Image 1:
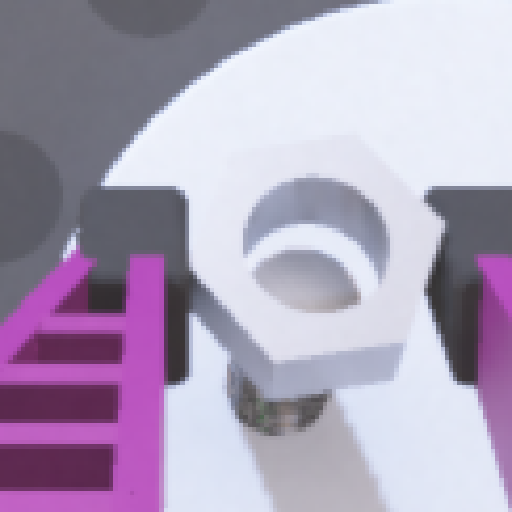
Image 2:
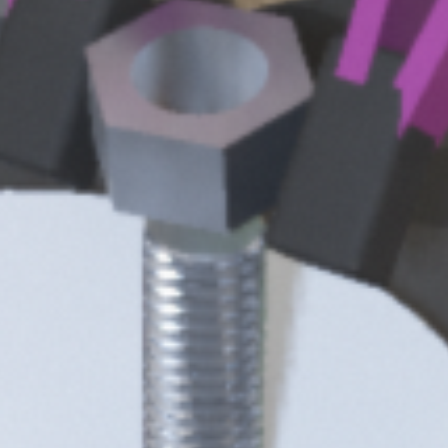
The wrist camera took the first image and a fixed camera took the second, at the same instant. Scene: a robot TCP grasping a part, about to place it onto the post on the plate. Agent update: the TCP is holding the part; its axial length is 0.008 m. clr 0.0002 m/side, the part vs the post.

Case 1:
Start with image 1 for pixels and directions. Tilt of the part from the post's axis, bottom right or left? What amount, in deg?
Right, 1°
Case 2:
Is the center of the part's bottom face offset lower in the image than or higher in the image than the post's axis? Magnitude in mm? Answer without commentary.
Lower, 0.1 mm
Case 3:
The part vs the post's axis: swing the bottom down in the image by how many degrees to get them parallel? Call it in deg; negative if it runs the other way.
-8
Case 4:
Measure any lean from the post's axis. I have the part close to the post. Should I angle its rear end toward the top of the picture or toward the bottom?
Bottom
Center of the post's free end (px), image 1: (301, 306)
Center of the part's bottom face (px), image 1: (308, 289)
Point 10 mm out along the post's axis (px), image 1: (312, 273)
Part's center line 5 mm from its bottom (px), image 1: (313, 263)
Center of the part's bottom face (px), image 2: (204, 160)
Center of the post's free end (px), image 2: (204, 223)
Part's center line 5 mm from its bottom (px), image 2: (201, 108)
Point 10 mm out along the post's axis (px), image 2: (205, 111)
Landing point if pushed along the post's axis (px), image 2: (204, 222)
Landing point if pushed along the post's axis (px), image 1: (302, 307)
